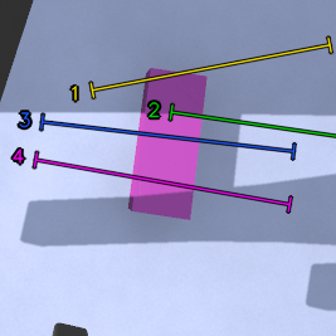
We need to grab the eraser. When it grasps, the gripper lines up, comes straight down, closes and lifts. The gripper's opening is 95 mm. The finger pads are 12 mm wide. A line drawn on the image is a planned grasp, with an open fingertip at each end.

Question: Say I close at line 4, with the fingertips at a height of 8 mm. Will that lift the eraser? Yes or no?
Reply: Yes
